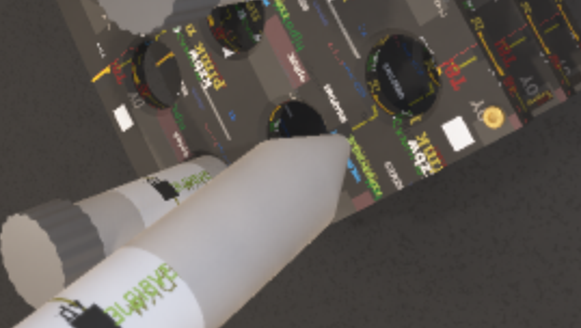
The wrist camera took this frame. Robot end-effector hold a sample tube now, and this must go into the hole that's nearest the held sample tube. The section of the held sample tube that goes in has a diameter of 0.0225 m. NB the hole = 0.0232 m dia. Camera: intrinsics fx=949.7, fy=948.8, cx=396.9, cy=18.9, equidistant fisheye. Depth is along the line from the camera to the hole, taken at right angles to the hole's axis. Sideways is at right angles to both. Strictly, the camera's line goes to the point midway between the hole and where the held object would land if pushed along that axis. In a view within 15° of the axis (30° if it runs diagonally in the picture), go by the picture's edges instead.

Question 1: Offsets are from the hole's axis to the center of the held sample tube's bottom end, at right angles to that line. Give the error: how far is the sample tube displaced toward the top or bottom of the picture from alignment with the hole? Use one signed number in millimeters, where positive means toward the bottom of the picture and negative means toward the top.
+10 mm
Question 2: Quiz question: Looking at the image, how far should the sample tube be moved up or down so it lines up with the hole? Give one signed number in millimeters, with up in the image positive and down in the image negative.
+10 mm
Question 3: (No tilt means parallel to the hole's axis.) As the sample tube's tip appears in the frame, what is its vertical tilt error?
Tip tilted up
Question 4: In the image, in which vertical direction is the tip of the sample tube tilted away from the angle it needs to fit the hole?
Up
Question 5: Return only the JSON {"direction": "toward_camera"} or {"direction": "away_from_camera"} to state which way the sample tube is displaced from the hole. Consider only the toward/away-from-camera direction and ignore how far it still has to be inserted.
{"direction": "toward_camera"}
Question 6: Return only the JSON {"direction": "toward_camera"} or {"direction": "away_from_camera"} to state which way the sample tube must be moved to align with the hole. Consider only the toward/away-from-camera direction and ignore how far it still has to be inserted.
{"direction": "away_from_camera"}
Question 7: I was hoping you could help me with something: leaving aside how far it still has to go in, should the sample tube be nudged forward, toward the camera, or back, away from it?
back
